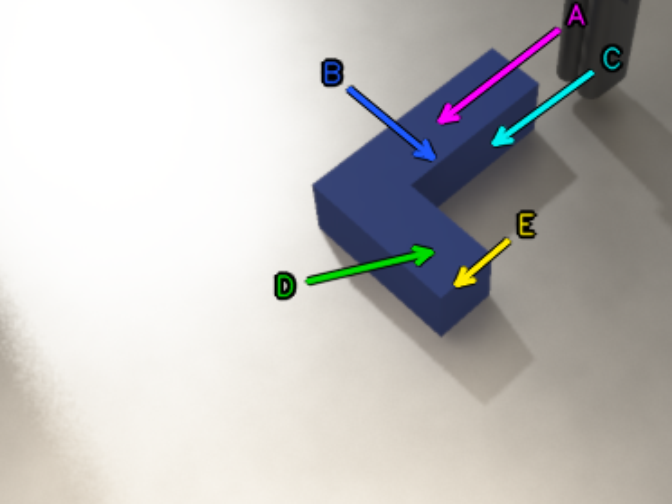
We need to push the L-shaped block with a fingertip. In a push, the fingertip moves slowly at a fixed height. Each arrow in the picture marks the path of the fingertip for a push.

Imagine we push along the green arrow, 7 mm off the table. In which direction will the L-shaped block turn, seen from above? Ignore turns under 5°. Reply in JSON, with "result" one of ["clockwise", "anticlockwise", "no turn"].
{"result": "anticlockwise"}
